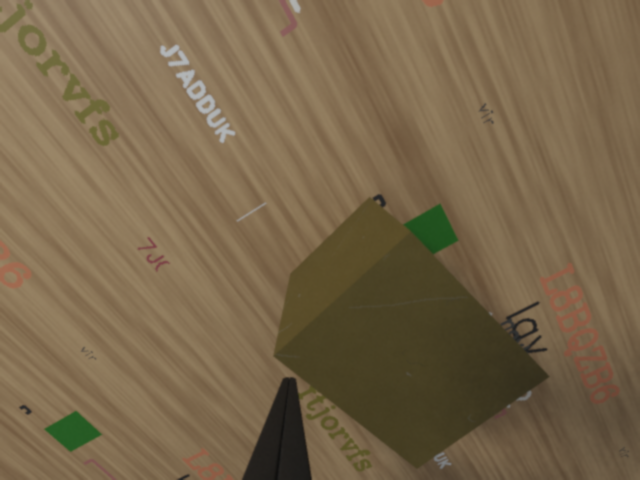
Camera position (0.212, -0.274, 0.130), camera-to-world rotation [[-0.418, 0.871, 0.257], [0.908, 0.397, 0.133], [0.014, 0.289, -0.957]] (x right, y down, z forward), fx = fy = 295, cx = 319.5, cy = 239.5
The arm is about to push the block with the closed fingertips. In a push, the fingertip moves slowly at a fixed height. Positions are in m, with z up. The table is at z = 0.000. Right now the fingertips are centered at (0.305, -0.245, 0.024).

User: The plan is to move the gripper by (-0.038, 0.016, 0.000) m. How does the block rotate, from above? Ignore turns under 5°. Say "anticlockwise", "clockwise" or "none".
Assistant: none
